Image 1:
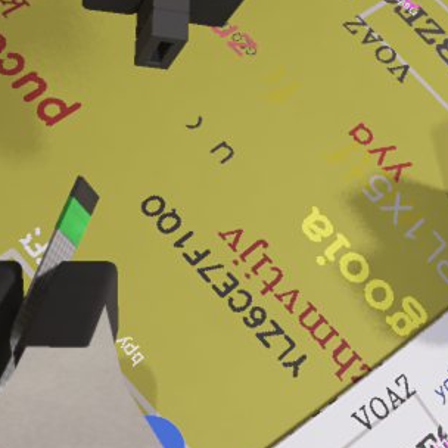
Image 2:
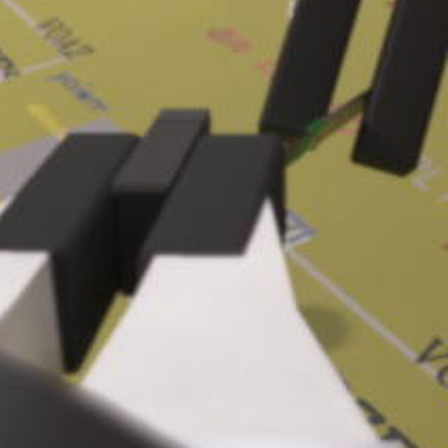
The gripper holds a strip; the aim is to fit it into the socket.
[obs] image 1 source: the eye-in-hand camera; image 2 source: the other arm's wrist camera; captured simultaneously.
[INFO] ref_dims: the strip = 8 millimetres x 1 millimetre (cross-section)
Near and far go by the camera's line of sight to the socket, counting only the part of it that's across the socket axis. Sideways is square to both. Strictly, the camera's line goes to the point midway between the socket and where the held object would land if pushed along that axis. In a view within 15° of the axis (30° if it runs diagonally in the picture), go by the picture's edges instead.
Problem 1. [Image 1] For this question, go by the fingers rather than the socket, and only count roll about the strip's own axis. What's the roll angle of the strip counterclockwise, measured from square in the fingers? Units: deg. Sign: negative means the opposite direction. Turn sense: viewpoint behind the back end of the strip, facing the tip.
16
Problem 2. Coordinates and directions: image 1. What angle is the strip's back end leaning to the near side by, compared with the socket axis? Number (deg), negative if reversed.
4
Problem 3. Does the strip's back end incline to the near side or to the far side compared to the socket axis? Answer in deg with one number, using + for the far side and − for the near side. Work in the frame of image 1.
-4
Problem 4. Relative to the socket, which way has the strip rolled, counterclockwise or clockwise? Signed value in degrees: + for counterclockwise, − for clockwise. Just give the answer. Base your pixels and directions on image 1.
34
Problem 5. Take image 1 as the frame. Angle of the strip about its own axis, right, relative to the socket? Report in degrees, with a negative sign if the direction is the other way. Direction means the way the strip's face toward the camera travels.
-34
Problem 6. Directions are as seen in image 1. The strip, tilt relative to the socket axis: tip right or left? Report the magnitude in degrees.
21° right
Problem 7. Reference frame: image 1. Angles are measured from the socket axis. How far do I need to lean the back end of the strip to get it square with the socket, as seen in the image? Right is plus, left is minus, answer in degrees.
21°
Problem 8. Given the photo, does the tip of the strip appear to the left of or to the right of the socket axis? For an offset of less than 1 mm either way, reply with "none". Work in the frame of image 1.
Left
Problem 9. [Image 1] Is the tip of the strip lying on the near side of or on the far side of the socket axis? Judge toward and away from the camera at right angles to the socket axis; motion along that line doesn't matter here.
Far side
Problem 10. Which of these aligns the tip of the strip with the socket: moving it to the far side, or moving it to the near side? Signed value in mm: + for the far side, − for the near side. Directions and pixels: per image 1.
-5.9
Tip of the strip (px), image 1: [89, 186]
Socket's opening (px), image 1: [160, 53]
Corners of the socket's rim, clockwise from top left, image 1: [161, 42], [172, 43], [159, 64], [148, 62]
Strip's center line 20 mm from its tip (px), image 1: [42, 291]
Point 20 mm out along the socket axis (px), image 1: [156, 162]
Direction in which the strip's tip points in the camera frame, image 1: [0.35, -0.91, 0.24]
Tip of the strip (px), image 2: [282, 157]
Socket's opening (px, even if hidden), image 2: [188, 156]
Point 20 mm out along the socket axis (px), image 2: [212, 112]
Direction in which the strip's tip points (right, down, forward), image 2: [-0.34, 0.31, -0.89]
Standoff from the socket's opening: 23.0 mm
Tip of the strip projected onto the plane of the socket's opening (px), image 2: [265, 214]
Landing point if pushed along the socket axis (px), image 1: [95, 64]
